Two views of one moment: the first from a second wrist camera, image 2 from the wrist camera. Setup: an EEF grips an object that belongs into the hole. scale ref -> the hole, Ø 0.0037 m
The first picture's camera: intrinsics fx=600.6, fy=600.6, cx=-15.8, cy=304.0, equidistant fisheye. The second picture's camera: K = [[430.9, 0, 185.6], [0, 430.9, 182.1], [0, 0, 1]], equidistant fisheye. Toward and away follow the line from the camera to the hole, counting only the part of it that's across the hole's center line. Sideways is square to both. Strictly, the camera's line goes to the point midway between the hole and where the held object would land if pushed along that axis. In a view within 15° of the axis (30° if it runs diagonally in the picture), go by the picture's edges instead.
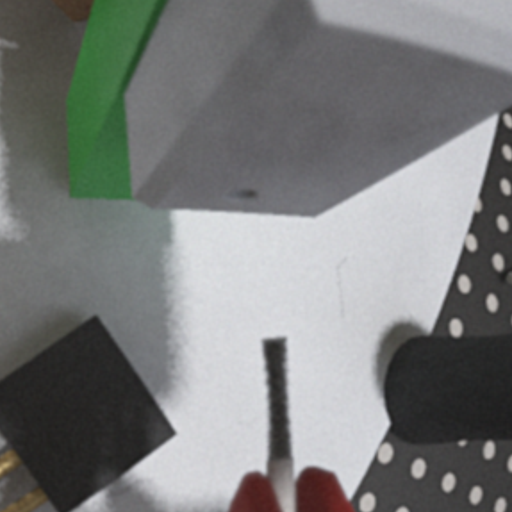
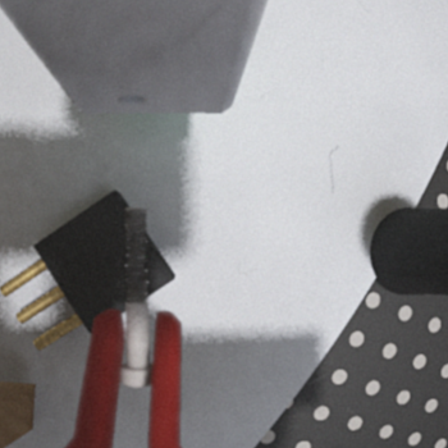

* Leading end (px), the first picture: (273, 338)
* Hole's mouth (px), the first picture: (242, 196)
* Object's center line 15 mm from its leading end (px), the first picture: (280, 488)
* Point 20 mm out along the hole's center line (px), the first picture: (253, 384)
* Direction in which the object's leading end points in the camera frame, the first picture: [-0.02, -0.98, 0.18]
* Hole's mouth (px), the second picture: (132, 100)
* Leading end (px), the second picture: (136, 208)
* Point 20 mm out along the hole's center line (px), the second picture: (128, 243)
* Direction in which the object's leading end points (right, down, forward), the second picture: [-0.02, -0.98, 0.18]
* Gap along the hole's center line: 15 mm
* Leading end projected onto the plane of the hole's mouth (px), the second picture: (139, 94)
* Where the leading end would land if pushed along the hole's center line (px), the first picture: (262, 189)

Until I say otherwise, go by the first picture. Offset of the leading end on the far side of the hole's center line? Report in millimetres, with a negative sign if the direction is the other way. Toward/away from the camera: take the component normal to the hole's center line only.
-2

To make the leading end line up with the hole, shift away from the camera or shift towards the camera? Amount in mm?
Away, 2 mm

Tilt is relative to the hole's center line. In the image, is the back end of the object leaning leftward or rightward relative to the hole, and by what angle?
Rightward, 3°

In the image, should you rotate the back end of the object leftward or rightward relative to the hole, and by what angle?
Leftward, 3°
